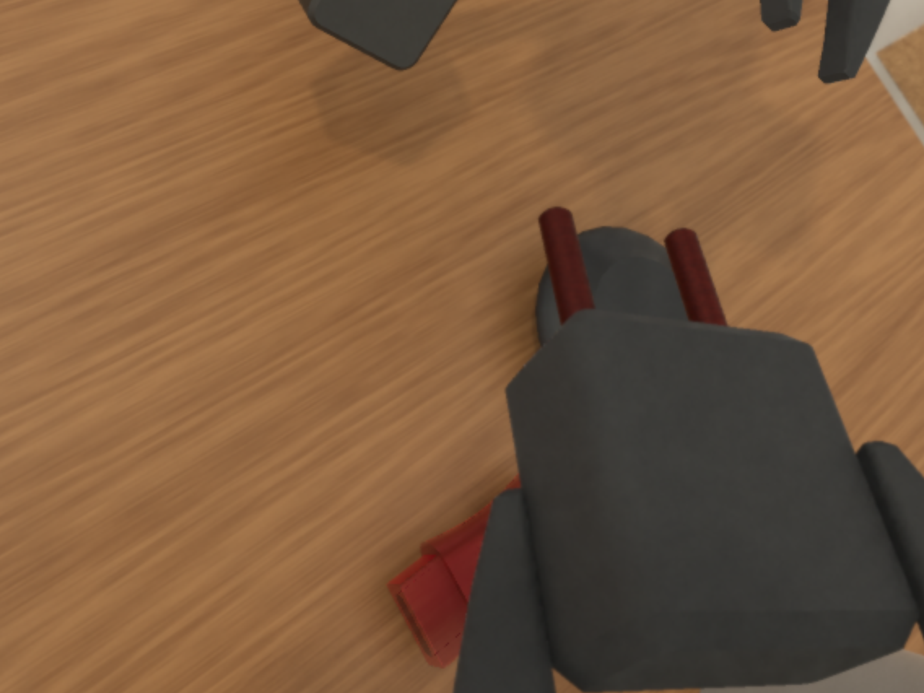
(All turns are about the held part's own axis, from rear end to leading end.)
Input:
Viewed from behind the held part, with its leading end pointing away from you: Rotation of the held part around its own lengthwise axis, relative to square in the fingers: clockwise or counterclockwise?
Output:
clockwise
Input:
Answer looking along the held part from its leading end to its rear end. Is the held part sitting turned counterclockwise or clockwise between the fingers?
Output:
counterclockwise
